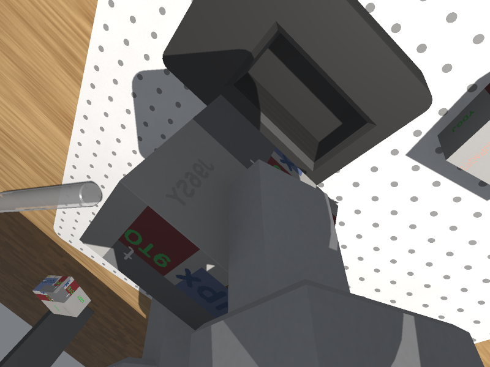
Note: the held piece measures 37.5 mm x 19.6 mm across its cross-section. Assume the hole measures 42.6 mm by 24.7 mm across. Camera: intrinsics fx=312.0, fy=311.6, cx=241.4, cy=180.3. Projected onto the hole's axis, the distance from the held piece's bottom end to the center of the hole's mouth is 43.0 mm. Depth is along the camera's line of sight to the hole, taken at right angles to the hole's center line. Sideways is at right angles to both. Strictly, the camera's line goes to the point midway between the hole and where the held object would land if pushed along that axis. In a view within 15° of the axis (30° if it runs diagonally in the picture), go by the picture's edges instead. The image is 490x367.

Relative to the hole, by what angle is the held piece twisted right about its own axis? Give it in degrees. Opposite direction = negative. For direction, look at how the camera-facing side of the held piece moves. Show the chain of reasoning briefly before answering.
Across its leading end, its midline runs from (198, 122) to (308, 223)
Matched to the hole, that would run from (198, 122) to (308, 223)
So it's rolled about 0°
Answer: 0
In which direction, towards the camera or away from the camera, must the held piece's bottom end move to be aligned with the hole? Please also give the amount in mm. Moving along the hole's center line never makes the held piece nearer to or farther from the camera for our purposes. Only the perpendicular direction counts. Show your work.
Leading end at (255, 174), hole at (296, 104)
Gap along the axis ≈ 43.0 mm
Pushed straight in, it lands at (291, 110)
Its miss has a component of 7.3 px away from the camera
Scale that way ≈ 2.71 px/mm
Offset = 7.3 / 2.71 = 2.7 mm
Answer: Towards, 2.7 mm
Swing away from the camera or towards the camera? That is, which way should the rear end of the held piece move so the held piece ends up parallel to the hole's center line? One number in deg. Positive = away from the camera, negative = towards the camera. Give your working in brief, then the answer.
If it were straight, the held piece would be seen about 37° from end-on
It's seen about 37° from end-on
Its rear end leans 37 - 37 = 0°
Answer: 0
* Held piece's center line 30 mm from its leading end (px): (203, 265)
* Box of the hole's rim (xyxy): [231, 31, 367, 165]
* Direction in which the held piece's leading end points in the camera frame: [0.33, -0.54, 0.77]
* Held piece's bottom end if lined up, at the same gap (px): (261, 167)
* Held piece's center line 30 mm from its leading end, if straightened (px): (203, 265)
